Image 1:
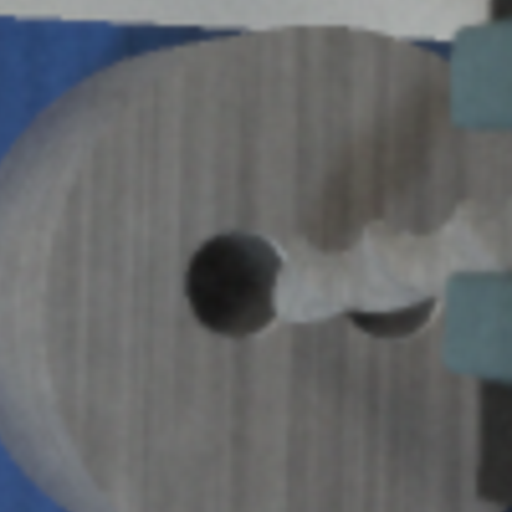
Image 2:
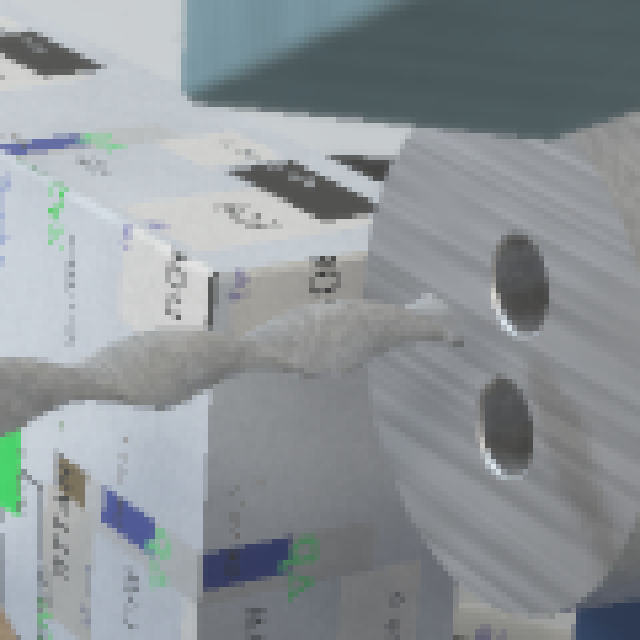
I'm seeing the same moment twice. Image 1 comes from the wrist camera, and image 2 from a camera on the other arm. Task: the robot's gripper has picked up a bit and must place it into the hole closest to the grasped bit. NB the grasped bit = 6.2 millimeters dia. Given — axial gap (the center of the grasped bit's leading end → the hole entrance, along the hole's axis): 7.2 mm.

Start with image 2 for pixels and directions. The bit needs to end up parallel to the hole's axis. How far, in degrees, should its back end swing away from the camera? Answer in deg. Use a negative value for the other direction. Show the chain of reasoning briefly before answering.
If it were straight, the bit would be seen about 59° from end-on
It's seen about 54° from end-on
Its back end leans 59 - 54 = 5° towards the camera, so its leading end points away from the camera
Answer: 5
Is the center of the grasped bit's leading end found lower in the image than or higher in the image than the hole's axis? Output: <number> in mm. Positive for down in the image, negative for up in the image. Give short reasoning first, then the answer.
Leading end at (443, 320), hole at (518, 285)
Gap along the axis ≈ 7.2 mm
Pushed straight in, it lands at (519, 309)
Its miss has a component of 23.7 px down in the image
Scale that way ≈ 12.34 px/mm
Offset = 23.7 / 12.34 = 1.9 mm
Answer: 1.9
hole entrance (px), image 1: (238, 284)
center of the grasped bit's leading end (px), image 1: (294, 281)
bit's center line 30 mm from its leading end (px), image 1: (452, 252)
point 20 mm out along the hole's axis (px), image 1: (331, 292)
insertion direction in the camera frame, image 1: [-0.34, 0.00, 0.94]
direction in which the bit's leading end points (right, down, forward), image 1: [-0.33, 0.09, 0.94]
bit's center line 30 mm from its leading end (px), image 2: (126, 375)
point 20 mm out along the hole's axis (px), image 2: (304, 315)
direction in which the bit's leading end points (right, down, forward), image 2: [0.87, -0.19, 0.45]
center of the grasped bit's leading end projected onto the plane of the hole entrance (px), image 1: (262, 278)
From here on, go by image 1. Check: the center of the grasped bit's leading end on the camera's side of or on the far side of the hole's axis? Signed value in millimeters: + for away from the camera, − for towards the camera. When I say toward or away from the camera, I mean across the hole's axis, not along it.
1.8
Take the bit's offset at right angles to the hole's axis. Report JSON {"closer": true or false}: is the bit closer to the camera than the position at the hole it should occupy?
{"closer": false}
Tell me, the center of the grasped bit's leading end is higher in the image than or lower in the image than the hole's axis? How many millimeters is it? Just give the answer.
higher, 0.6 mm
